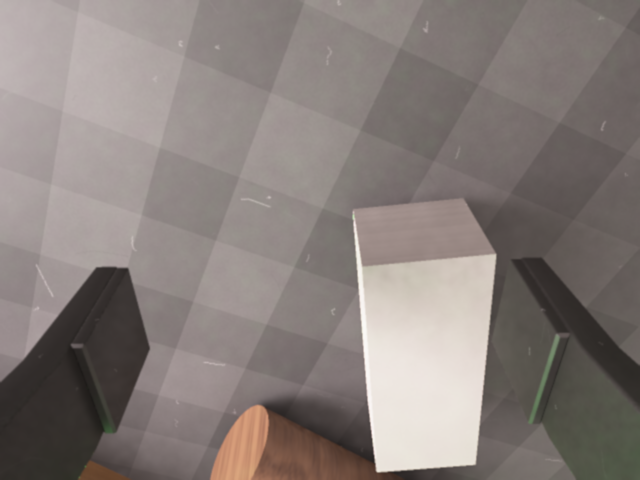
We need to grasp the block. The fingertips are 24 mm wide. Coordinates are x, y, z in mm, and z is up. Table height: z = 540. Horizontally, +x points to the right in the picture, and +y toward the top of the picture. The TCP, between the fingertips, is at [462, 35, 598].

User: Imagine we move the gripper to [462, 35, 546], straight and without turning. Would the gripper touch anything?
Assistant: Yes

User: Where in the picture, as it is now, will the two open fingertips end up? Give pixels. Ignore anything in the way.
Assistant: [190, 203] and [445, 198]
